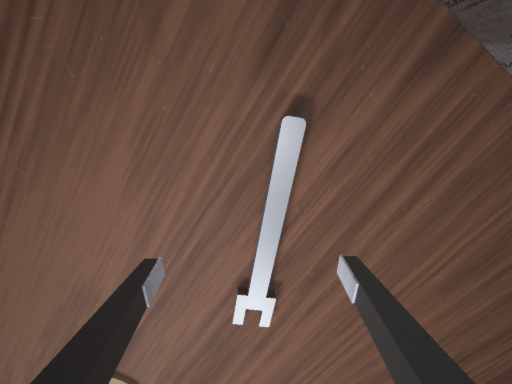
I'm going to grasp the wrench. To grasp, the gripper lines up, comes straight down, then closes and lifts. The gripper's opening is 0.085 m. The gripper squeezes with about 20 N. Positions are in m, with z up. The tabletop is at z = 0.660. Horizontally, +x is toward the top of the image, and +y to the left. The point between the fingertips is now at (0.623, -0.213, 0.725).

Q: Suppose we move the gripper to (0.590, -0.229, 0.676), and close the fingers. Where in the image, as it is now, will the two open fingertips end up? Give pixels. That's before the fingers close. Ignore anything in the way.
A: (215, 257) and (329, 255)

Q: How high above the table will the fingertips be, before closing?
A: 0.016 m

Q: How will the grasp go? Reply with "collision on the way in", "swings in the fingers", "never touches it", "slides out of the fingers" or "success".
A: never touches it

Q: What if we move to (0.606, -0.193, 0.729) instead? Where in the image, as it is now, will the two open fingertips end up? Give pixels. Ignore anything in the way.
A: (125, 300) and (297, 297)

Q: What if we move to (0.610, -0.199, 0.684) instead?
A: (167, 241) and (293, 239)
